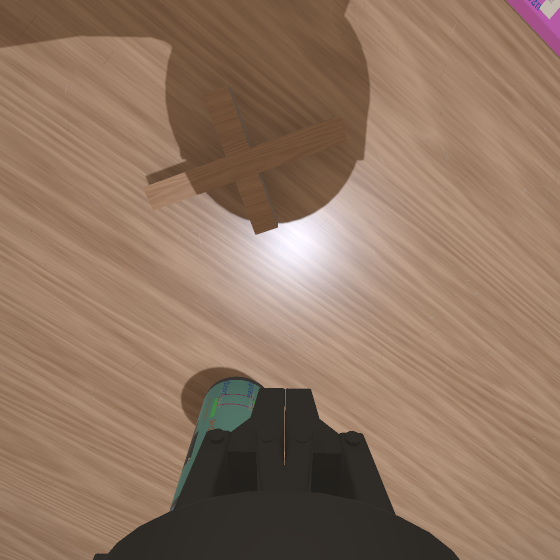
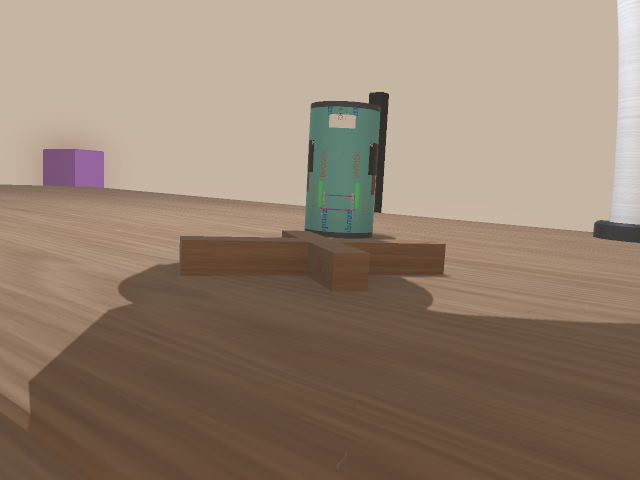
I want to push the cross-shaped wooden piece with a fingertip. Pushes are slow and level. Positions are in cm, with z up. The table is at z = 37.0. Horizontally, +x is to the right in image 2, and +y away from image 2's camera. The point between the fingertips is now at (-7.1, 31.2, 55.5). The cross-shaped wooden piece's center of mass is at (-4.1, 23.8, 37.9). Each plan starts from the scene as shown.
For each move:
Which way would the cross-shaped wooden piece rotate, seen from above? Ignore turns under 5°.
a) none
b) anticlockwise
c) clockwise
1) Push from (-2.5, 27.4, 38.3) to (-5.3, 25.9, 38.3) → b
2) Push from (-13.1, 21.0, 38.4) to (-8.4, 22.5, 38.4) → a
